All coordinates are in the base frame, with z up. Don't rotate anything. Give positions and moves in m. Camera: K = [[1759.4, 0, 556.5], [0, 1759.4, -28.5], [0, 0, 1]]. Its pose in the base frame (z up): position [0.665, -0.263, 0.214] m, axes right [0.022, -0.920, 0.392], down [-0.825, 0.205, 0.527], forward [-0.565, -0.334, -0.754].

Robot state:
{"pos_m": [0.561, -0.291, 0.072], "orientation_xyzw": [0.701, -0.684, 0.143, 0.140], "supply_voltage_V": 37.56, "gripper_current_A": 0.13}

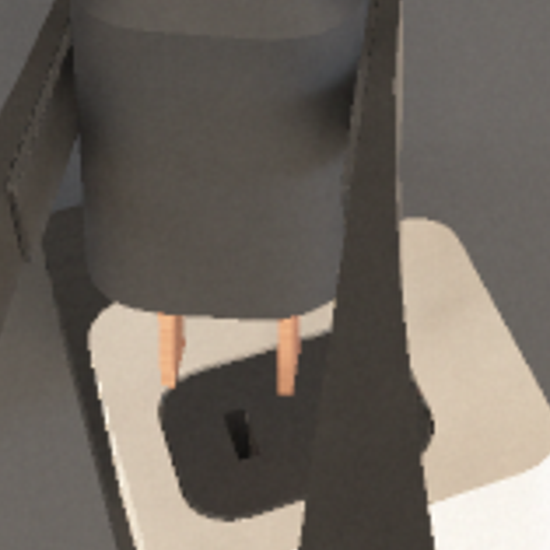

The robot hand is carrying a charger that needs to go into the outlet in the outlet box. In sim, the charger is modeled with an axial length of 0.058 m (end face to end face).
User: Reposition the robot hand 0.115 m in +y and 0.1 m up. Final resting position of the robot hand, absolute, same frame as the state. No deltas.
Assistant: [0.561, -0.176, 0.172]
